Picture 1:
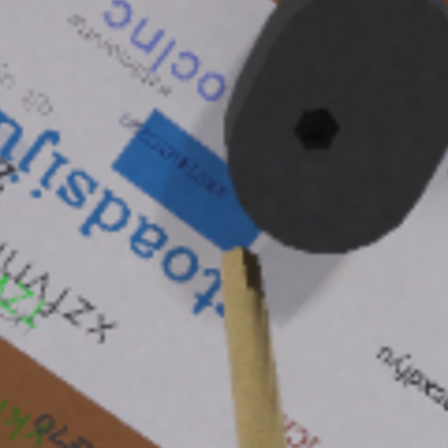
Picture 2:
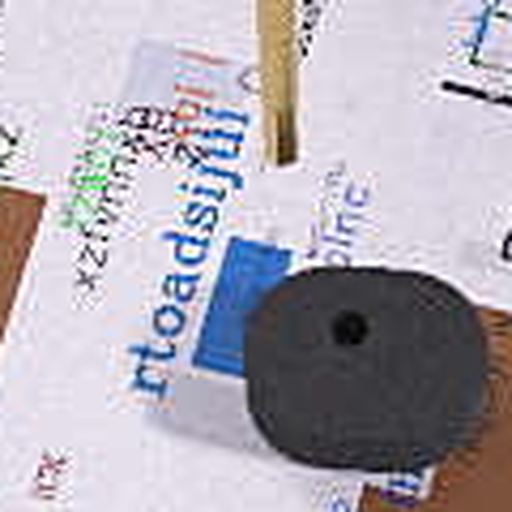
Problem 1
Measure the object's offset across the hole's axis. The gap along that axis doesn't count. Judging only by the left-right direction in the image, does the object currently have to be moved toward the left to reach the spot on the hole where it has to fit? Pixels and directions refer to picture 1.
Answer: No
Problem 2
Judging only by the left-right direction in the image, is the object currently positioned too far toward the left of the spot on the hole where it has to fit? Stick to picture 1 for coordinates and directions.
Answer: Yes
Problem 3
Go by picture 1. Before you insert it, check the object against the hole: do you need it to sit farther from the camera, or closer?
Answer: Closer
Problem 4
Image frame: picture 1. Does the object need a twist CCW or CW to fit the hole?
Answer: It needs a 24° twist CW.
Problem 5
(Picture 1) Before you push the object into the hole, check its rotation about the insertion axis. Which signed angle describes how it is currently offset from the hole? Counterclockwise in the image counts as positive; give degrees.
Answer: +24°
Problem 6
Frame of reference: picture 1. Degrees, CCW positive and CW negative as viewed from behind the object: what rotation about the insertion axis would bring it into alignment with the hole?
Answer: -24°
